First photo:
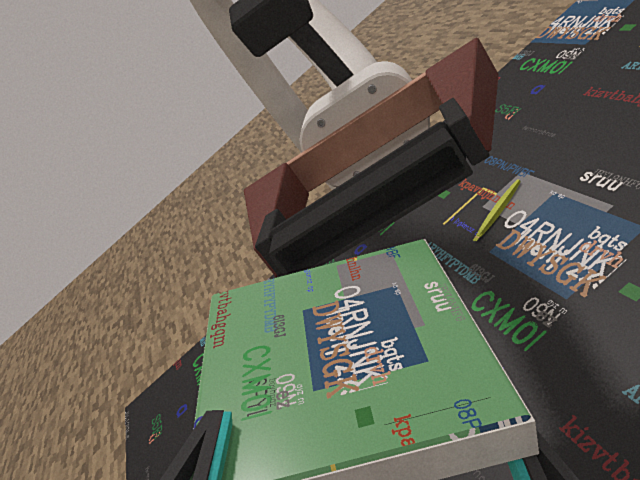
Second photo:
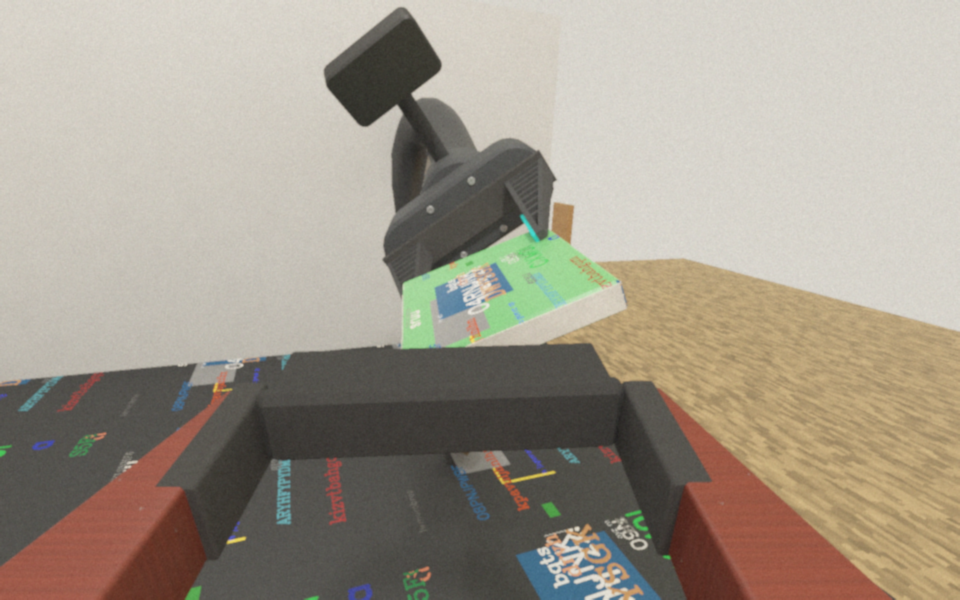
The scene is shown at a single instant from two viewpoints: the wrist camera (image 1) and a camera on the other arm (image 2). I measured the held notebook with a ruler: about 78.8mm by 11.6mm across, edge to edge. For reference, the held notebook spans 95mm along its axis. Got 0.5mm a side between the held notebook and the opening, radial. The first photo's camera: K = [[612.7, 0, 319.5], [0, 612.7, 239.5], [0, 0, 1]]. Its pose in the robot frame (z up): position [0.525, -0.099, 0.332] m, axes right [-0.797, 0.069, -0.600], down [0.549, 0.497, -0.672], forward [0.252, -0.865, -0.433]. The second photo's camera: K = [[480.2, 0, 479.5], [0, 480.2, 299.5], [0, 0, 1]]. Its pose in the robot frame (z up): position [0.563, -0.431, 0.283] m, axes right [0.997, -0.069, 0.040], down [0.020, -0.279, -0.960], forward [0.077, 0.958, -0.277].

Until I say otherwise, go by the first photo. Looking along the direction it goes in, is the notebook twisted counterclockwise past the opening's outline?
No.
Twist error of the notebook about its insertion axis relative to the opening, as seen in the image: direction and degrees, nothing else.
clockwise 20°
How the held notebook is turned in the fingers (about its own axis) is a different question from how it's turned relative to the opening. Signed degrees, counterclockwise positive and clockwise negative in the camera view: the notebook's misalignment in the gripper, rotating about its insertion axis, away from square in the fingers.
14°
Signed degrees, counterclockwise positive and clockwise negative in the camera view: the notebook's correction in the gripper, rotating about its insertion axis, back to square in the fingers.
-14°
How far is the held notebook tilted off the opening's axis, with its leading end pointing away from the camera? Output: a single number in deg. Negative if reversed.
-1
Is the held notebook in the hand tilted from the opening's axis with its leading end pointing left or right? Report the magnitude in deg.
6 degrees left
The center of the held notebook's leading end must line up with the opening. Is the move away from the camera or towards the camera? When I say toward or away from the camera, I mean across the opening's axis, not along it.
Towards
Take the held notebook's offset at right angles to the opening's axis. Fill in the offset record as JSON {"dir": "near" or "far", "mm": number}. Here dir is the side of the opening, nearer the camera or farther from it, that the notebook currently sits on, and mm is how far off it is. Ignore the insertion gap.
{"dir": "far", "mm": 14.6}
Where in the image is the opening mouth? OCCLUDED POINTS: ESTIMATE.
(367, 215)
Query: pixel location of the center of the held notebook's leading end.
(321, 279)
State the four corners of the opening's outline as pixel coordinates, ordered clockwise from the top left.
(274, 255), (450, 144), (467, 172), (292, 278)
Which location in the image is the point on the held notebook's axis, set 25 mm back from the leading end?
(328, 315)
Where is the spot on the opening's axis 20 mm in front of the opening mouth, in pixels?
(370, 235)
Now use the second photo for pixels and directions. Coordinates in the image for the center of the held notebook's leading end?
(516, 340)
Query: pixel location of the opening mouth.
(445, 372)
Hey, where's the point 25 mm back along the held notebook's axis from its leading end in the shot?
(502, 312)
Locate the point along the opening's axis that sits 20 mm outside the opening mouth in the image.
(445, 338)
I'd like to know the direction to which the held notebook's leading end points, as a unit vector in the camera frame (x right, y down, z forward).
[0.14, 0.34, -0.93]
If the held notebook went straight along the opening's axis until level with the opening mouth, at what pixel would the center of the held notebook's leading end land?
(527, 378)
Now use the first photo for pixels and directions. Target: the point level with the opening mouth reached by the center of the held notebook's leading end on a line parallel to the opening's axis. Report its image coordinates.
(321, 252)
